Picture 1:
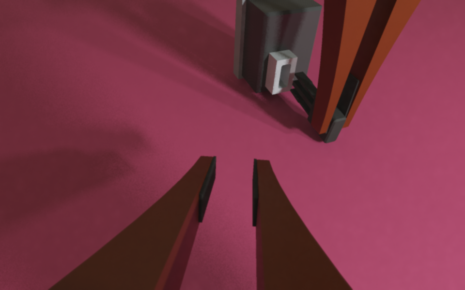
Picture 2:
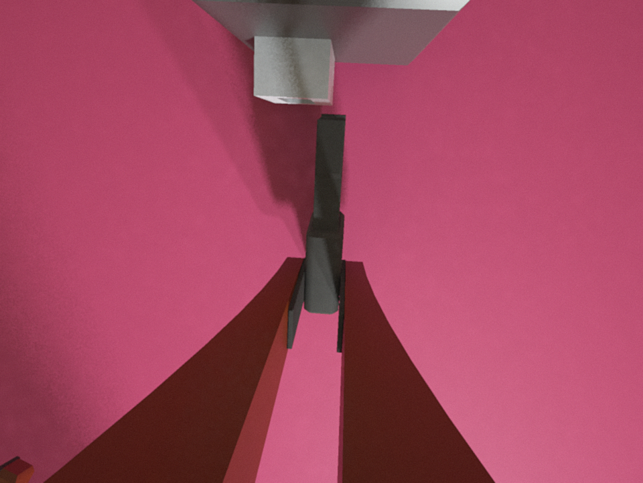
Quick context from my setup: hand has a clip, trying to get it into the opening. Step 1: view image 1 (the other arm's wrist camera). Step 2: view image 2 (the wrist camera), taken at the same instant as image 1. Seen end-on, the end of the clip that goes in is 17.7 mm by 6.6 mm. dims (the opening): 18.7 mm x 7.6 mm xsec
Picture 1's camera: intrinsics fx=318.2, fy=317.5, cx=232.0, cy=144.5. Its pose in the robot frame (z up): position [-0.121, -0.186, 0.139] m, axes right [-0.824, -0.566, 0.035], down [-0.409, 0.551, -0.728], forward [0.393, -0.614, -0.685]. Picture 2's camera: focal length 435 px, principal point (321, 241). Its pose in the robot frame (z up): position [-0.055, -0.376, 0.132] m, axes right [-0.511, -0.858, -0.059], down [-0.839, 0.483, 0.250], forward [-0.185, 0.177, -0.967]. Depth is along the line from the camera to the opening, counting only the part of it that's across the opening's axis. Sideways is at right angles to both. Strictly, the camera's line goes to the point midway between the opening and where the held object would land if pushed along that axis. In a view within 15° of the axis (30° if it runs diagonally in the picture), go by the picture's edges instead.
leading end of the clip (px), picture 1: (296, 81)
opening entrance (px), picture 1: (284, 76)
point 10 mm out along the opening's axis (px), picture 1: (291, 83)
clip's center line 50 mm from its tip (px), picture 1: (335, 131)
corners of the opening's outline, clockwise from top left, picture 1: (281, 65), (291, 63), (287, 86), (277, 88)
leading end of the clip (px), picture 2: (332, 117)
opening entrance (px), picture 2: (297, 101)
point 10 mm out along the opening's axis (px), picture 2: (296, 143)
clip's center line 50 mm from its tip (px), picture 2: (322, 294)
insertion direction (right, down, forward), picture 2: [0.05, -0.97, -0.25]
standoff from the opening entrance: 3 mm
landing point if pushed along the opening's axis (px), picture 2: (333, 103)
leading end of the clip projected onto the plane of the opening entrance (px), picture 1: (294, 79)
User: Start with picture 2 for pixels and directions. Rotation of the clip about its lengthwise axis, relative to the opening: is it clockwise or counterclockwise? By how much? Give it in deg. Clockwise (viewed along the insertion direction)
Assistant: 0°
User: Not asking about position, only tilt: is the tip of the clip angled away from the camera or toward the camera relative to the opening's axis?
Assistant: toward
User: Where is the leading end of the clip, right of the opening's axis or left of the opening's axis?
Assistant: right
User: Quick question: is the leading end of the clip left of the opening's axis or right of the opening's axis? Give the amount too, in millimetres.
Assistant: right, 9 mm
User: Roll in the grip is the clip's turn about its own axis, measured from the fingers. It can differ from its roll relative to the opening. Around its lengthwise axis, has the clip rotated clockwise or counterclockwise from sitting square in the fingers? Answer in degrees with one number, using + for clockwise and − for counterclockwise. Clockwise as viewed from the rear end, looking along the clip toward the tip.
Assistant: 0
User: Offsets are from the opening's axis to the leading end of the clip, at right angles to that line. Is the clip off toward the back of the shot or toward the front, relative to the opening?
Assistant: Toward the back
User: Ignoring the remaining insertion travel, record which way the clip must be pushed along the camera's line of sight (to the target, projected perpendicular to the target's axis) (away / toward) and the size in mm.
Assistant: Toward, 3 mm
